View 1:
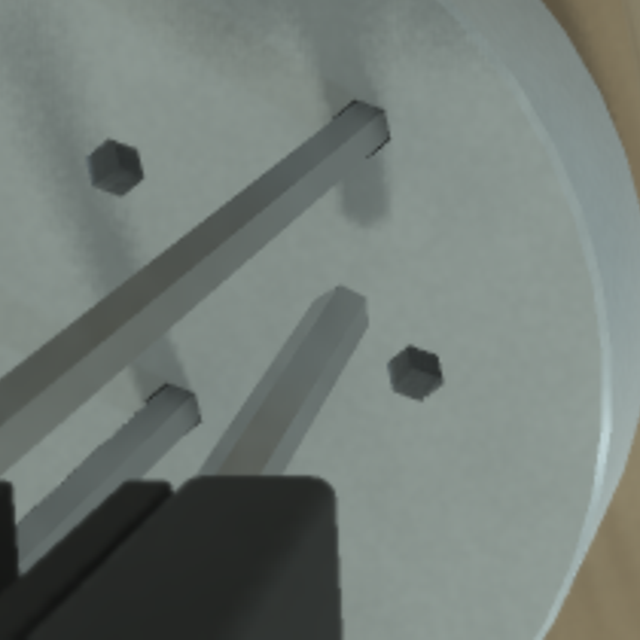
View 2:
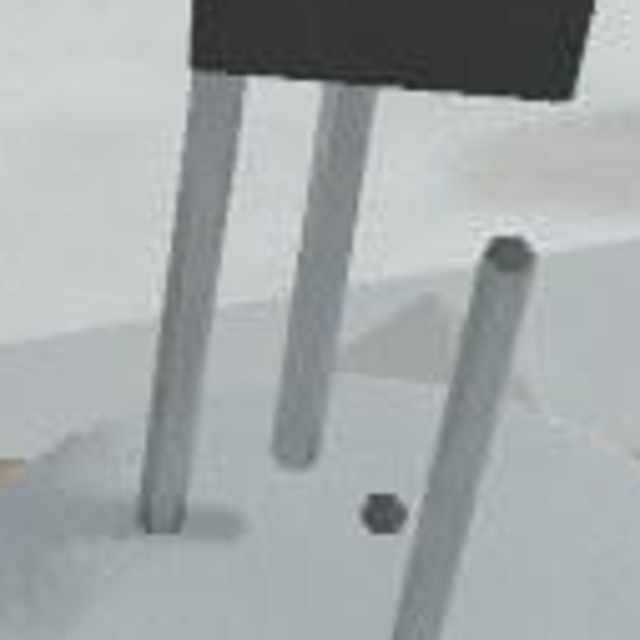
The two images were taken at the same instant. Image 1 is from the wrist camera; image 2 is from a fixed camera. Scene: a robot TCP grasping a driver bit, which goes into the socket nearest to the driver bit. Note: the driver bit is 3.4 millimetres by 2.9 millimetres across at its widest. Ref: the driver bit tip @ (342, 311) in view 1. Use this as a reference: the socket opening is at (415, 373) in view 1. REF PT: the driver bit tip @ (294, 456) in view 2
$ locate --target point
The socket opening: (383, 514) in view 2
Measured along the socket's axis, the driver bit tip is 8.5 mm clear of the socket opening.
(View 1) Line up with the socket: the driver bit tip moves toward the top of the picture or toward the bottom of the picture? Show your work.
Tip at (342, 311), socket at (415, 373)
Gap along the axis ≈ 8.5 mm
Pushed straight in, it lands at (386, 264)
Its miss has a component of 108.7 px toward the top of the picture
Scale that way ≈ 15.6 px/mm
Offset = 108.7 / 15.6 = 7.0 mm
Answer: down

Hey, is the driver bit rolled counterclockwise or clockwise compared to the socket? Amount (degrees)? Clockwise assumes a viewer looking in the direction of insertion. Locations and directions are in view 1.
9 degrees clockwise

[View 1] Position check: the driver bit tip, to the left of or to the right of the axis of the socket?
left

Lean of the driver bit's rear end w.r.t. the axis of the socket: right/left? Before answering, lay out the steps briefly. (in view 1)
Tip at (342, 311)
20 mm back along its center line: (257, 446)
If it were straight, that would be at (209, 452)
The difference has a component of 47.6 px right
At about 20.76 px/mm, that's 47.6 / 20.76 = 2.3 mm
Its rear end leans asin(2.3 / 20) = 7° that way, so its tip points left
Answer: right

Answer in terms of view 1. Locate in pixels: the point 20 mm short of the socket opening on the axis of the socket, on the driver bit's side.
(306, 512)

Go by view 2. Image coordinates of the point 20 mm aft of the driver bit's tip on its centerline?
(322, 269)

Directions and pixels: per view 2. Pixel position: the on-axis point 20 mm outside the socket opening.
(417, 361)

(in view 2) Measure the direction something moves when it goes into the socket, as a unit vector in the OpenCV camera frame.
[0.12, 0.51, 0.85]

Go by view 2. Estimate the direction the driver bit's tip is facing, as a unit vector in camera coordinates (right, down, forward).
[0.11, 0.61, 0.79]

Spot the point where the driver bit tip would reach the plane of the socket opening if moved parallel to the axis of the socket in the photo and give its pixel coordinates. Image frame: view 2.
(282, 518)
